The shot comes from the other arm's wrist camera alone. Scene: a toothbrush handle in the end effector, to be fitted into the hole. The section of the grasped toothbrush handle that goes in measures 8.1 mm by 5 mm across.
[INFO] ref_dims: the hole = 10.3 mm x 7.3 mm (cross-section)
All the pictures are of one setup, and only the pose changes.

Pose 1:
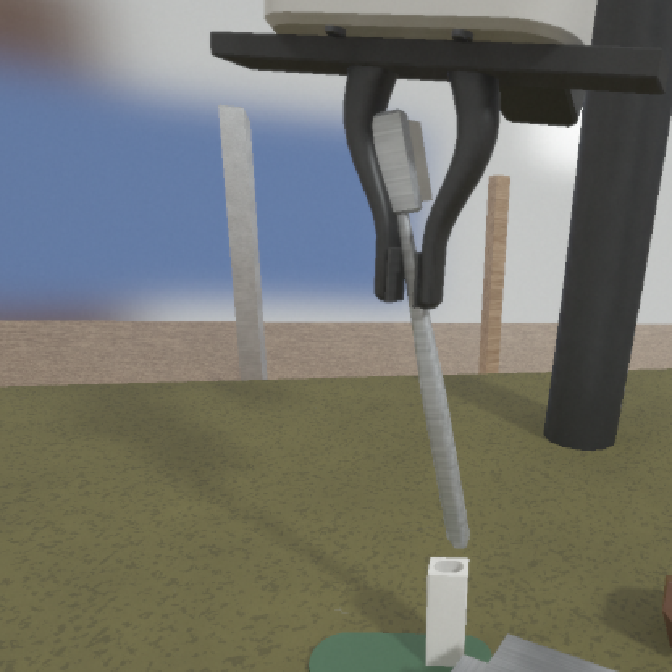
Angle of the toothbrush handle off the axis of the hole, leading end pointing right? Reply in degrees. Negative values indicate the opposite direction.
11
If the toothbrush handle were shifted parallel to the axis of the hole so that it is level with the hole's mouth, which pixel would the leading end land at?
(459, 570)
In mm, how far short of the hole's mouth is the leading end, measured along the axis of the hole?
9.5 mm

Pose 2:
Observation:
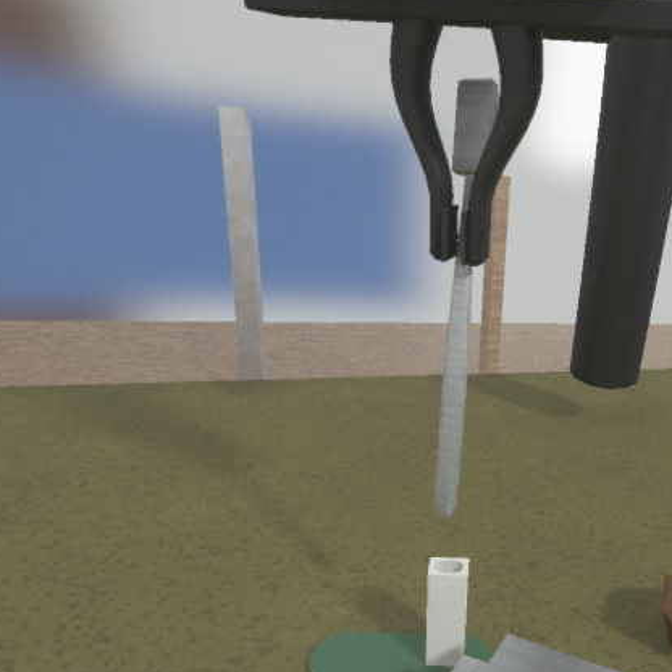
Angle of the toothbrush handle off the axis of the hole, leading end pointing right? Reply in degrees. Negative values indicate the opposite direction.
-2
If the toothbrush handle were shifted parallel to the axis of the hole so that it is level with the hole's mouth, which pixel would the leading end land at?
(442, 566)
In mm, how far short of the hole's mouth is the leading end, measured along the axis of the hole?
20.4 mm

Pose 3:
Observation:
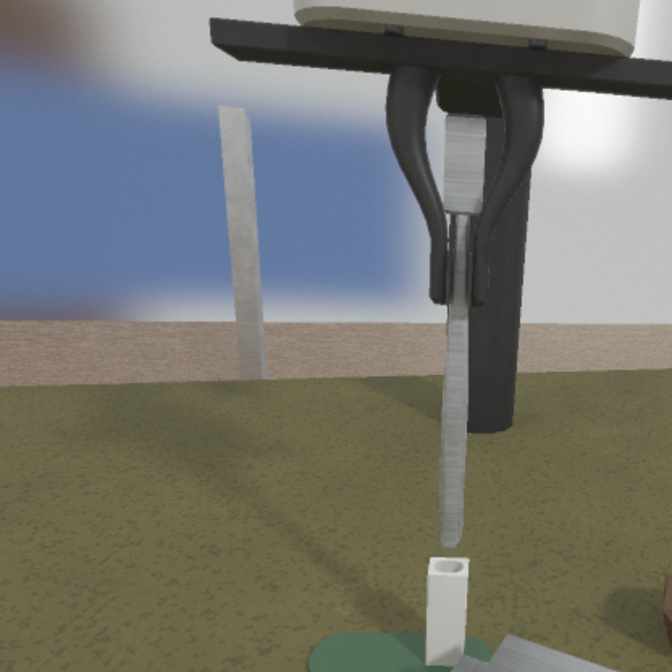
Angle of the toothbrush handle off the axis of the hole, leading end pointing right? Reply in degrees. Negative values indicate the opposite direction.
0
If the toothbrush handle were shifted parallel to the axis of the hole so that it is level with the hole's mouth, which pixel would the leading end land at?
(448, 566)
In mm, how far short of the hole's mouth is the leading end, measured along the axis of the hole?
8.5 mm

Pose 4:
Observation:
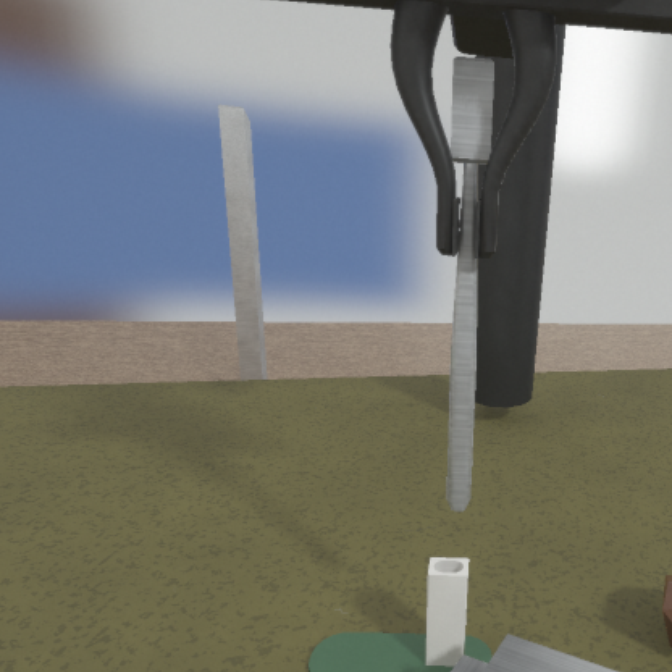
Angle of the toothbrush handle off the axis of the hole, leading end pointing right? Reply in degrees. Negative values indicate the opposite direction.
0
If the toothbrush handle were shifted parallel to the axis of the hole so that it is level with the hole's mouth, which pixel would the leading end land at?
(455, 566)
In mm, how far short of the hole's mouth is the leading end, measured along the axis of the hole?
22.5 mm

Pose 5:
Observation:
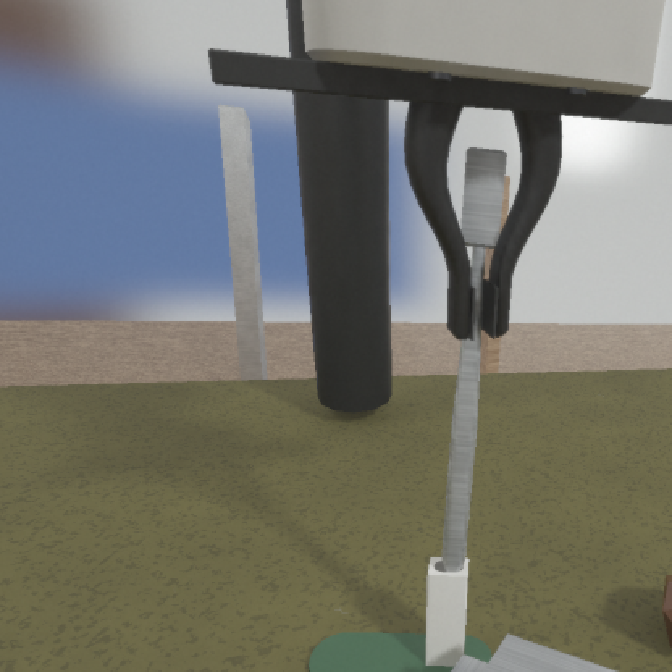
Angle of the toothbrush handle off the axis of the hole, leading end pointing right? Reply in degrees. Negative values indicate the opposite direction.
-2
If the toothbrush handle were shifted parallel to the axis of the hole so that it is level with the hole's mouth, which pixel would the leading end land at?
(452, 570)
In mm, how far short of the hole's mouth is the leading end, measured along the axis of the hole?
0.2 mm
